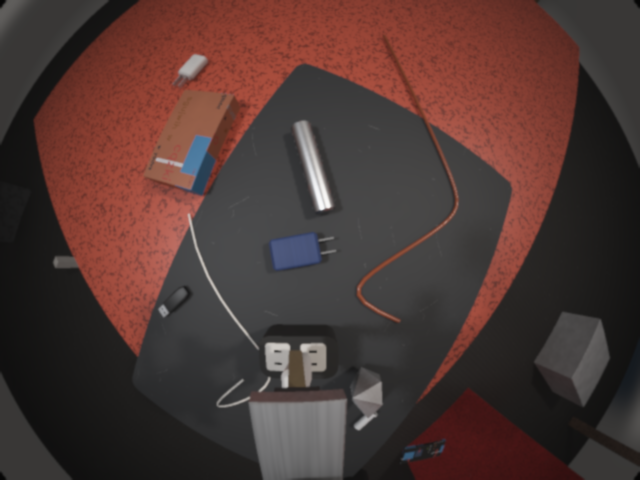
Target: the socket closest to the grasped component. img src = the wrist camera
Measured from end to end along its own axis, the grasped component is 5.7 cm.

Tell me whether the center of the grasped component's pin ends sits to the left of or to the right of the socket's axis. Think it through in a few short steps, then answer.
Leading end at (305, 359), socket at (313, 358)
Gap along the axis ≈ 2.5 mm
Pushed straight in, it lands at (305, 358)
Its miss has a component of 7.7 px to the left
Scale that way ≈ 1.11 px/mm
Offset = 7.7 / 1.11 = 6.9 mm
So: left

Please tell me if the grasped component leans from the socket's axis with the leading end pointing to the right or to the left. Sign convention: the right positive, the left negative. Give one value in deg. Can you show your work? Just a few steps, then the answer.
Leading end at (305, 359)
10 mm back along its center line: (303, 363)
If it were straight, that would be at (304, 363)
The difference has a component of 1.3 px to the left
At about 1.18 px/mm, that's 1.3 / 1.18 = 1.1 mm
Its rear end leans asin(1.1 / 10) = 6° that way, so its leading end points to the right
So: 6

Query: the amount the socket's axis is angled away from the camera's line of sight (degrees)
24

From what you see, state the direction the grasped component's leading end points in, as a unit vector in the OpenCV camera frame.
[0.09, 0.10, 0.99]

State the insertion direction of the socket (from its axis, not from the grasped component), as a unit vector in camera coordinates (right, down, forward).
[-0.02, 0.07, 1.00]

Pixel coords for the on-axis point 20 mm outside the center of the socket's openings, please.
(313, 367)
